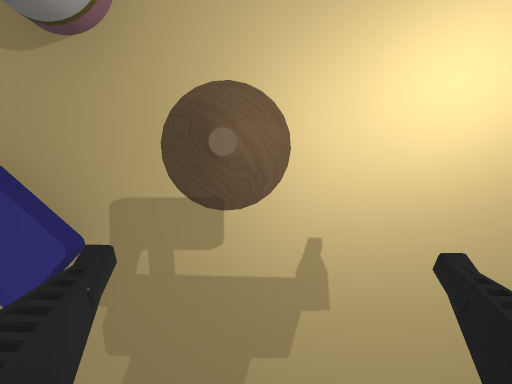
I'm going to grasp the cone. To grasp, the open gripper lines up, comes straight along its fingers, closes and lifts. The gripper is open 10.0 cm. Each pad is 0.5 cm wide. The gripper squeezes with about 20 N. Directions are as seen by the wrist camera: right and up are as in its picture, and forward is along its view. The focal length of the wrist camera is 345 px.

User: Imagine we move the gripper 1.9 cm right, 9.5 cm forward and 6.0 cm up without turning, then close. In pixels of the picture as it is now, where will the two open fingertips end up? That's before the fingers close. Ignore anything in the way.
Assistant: [214, 121] and [384, 127]

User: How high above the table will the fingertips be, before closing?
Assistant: 1.7 cm

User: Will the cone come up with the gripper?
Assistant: No.

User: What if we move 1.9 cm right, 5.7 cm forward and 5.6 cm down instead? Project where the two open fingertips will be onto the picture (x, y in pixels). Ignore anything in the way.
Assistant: [205, 350] and [413, 354]
